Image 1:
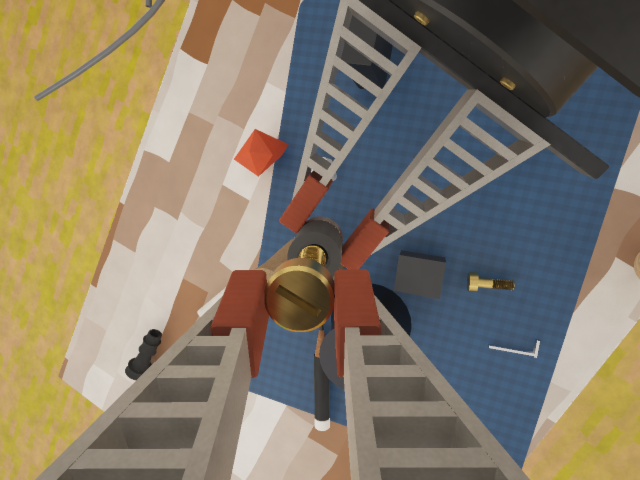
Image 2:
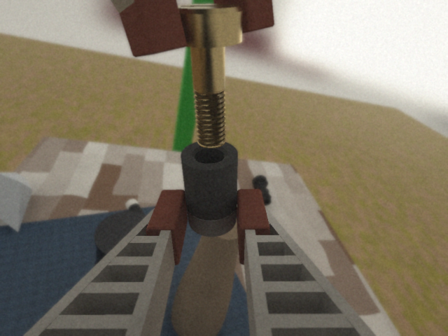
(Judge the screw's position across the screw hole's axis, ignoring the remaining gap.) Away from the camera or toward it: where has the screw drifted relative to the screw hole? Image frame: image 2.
Toward it
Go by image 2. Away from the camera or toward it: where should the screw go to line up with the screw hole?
Away from it
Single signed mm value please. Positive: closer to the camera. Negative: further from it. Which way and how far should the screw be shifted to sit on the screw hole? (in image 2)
-1.5
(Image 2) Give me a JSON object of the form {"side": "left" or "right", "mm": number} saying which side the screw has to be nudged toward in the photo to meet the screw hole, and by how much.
{"side": "left", "mm": 0.9}
